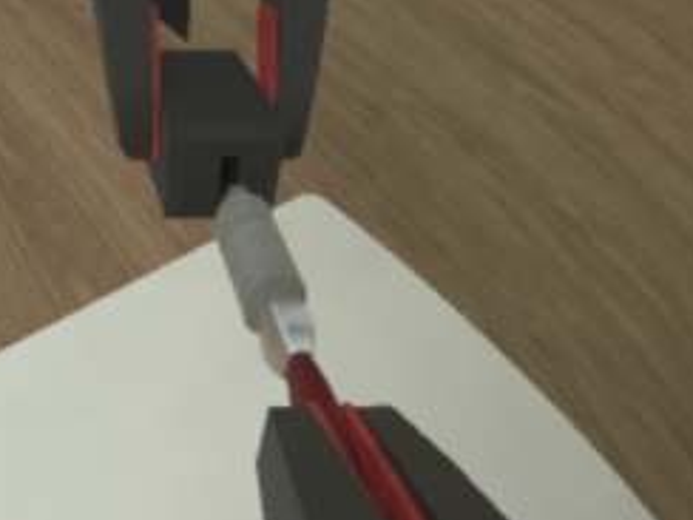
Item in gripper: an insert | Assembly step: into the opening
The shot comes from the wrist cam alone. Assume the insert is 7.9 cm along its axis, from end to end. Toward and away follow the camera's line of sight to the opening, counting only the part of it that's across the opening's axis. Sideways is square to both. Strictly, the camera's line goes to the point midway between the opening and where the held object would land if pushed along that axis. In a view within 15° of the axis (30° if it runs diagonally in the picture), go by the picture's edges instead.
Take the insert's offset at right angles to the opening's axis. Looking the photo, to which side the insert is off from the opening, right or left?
Left
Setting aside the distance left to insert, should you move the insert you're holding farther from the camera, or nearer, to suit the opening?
Nearer
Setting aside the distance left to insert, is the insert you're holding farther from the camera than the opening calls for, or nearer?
Farther
